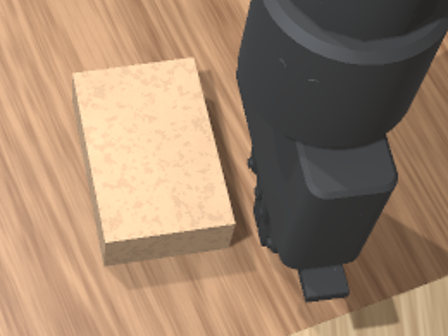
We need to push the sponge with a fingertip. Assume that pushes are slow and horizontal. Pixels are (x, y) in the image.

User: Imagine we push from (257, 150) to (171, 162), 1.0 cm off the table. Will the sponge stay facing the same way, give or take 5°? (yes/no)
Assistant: yes
